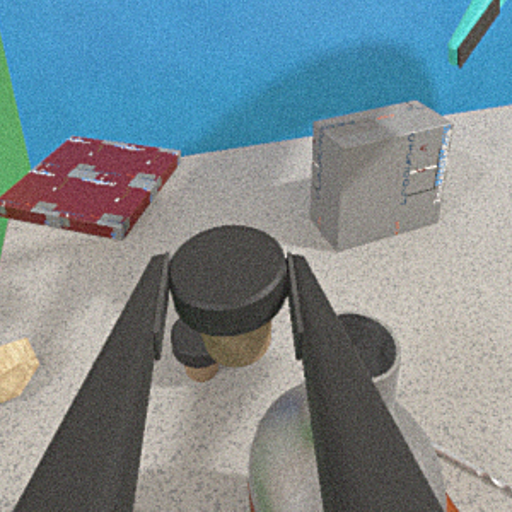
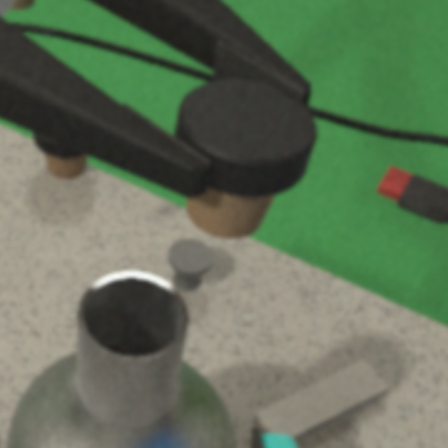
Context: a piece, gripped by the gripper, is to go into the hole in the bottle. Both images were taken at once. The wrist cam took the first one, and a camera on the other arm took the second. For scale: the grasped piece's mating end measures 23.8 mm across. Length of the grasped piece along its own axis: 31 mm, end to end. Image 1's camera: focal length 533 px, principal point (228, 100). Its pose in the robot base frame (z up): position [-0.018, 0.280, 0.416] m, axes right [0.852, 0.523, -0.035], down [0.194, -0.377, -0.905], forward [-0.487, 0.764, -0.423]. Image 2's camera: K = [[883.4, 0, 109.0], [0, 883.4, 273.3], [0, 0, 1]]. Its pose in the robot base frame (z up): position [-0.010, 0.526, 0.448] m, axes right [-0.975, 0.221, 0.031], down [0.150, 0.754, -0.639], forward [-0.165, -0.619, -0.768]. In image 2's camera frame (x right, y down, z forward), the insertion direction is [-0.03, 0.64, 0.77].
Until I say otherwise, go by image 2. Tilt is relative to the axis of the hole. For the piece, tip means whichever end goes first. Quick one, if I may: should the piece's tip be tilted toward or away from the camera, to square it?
Away
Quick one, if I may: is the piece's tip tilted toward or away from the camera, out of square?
Toward
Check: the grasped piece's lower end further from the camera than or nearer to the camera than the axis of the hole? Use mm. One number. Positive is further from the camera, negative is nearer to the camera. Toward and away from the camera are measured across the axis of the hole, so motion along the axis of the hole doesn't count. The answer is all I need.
31.6
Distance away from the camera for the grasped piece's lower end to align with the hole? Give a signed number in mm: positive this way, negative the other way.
-31.6
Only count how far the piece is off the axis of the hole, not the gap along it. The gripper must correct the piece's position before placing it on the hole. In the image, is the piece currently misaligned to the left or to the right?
To the right
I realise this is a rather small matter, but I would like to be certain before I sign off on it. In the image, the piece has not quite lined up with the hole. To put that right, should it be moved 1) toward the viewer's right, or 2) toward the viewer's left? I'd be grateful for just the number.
2
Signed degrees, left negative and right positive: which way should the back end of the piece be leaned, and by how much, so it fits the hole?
-3°
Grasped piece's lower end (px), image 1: (238, 338)
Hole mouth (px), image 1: (355, 344)
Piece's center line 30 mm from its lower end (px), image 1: (226, 262)
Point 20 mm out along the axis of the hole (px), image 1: (360, 296)
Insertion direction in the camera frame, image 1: [0.04, 0.91, 0.42]
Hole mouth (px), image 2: (133, 315)
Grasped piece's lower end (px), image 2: (224, 212)
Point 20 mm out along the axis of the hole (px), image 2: (137, 262)
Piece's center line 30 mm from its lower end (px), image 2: (248, 119)
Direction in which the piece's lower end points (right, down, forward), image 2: [-0.09, 0.69, 0.72]
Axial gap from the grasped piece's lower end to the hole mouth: 7.7 mm
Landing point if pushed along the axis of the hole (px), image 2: (220, 232)
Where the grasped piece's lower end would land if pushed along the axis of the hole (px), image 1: (239, 356)
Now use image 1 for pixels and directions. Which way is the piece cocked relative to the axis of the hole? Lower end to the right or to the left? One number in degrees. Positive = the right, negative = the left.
5
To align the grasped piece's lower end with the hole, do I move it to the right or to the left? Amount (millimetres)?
Right, 36.0 mm
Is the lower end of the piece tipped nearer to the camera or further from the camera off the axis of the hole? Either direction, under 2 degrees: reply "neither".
neither
